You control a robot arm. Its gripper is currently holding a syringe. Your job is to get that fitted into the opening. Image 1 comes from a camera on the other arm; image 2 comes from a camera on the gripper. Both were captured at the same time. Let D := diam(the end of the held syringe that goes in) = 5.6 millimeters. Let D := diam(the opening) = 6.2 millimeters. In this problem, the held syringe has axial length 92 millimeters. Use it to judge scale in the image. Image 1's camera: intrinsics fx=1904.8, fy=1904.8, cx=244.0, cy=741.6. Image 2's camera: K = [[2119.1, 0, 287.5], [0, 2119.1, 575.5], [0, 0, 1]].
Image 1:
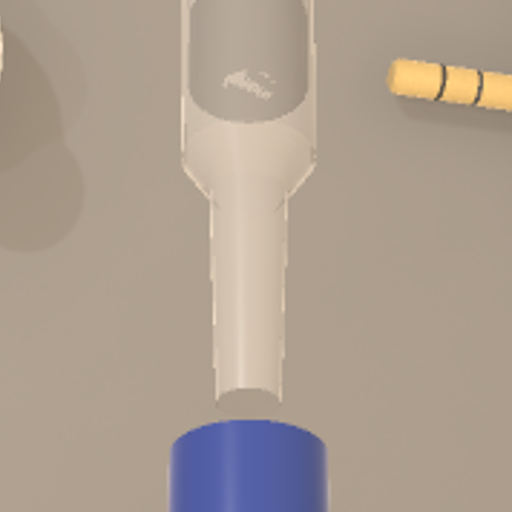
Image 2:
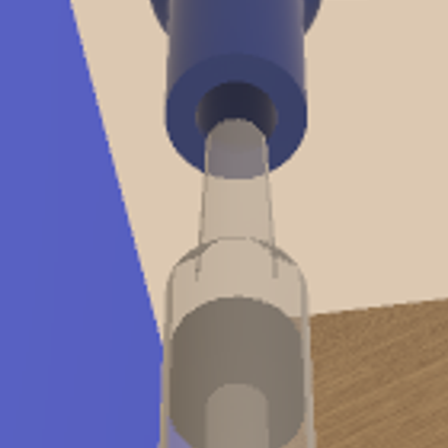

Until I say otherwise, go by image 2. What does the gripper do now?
It's lined up and straight, so slide it straight in.
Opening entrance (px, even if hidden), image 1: (248, 456)
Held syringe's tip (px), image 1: (248, 403)
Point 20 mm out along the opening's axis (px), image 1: (248, 202)
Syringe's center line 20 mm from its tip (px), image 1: (248, 154)
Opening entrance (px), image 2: (236, 117)
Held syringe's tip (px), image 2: (236, 145)
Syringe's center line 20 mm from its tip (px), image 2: (236, 300)
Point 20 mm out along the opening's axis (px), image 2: (236, 266)
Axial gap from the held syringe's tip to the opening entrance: 4 mm
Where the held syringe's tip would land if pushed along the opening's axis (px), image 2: (236, 117)
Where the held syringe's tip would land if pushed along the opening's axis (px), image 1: (248, 456)
